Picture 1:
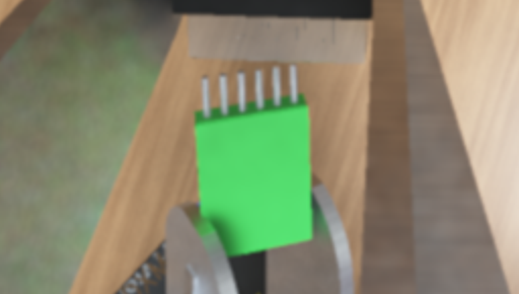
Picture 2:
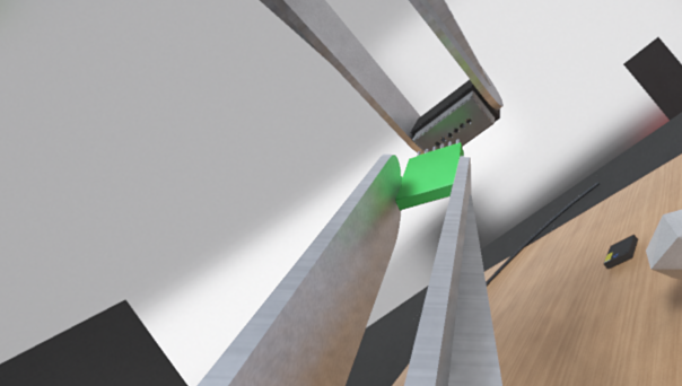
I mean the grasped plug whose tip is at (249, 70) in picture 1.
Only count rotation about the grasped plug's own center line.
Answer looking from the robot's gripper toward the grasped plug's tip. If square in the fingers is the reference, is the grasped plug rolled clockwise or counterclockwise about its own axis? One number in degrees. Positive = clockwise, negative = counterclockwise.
-19.1
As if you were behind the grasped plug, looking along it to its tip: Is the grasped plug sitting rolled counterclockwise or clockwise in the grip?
counterclockwise
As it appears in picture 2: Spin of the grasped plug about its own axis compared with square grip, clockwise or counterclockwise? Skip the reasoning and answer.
counterclockwise
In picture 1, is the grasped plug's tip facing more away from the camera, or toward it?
toward
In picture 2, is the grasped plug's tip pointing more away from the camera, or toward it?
away
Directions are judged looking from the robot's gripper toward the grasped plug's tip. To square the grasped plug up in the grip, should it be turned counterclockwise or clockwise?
clockwise
